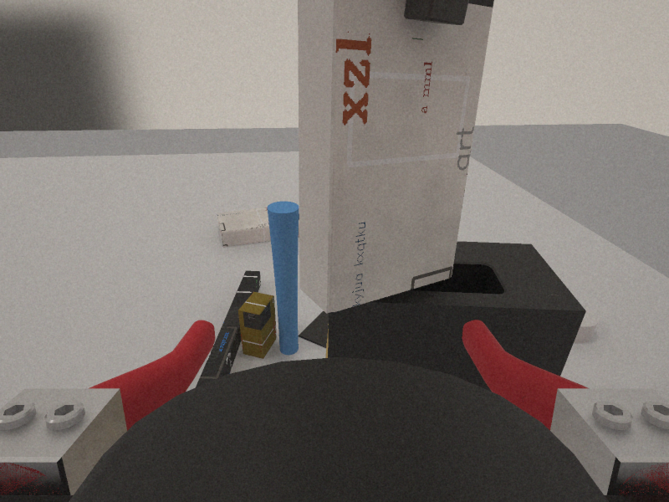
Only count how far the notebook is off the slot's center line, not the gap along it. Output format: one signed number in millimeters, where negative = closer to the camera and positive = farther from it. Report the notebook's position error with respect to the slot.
-15.2

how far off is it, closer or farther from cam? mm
closer, 15.2 mm

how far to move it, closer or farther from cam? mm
farther, 15.2 mm

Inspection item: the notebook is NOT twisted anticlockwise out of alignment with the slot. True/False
False

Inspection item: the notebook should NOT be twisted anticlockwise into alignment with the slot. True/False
True

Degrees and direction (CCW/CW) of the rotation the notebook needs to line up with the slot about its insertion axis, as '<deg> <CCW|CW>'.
33 CW

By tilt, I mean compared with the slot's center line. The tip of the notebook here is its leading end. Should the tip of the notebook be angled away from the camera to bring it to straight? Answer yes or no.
yes

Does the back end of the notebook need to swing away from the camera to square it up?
No

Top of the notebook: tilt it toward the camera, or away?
Toward

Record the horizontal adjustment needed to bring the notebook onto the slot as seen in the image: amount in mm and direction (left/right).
18.6 mm right
